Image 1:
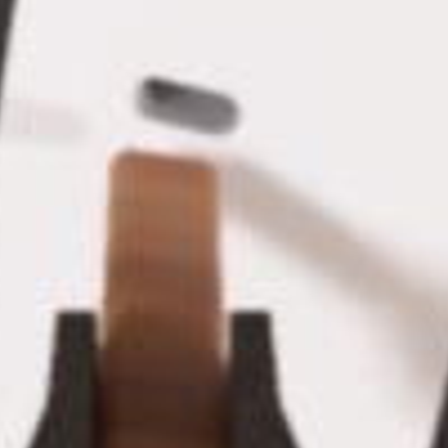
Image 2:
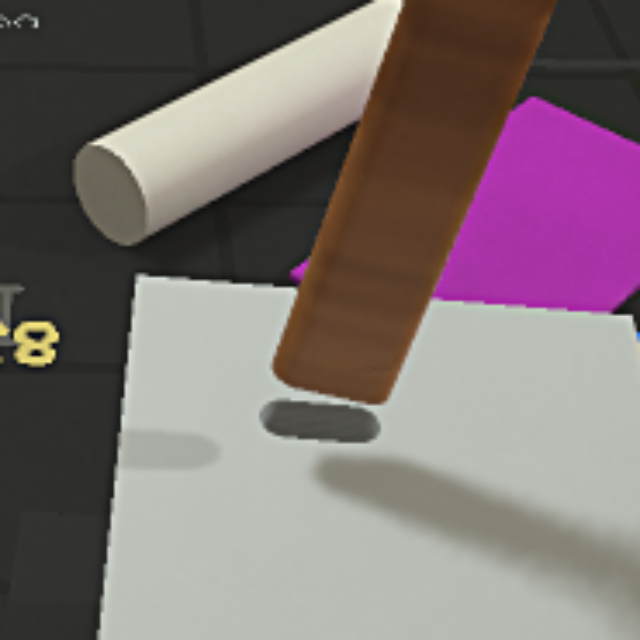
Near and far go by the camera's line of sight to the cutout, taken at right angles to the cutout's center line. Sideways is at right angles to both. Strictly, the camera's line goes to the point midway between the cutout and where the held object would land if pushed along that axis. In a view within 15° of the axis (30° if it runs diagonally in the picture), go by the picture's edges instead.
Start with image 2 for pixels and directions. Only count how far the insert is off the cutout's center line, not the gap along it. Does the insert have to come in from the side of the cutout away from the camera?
No

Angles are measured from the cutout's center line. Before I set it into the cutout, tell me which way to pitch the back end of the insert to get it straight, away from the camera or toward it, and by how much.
Toward the camera by 3°

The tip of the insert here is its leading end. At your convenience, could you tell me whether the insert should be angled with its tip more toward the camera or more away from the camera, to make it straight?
Away

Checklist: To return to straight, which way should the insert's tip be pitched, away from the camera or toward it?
The tip should be pitched 3° away from the camera.

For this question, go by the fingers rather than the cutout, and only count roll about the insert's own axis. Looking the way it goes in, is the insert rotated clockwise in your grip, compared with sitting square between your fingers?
Yes

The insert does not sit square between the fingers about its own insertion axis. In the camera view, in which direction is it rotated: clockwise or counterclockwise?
Clockwise

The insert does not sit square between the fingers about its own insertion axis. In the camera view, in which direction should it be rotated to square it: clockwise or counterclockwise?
Counterclockwise

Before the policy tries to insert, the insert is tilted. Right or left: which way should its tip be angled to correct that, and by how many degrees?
Right, 10 degrees
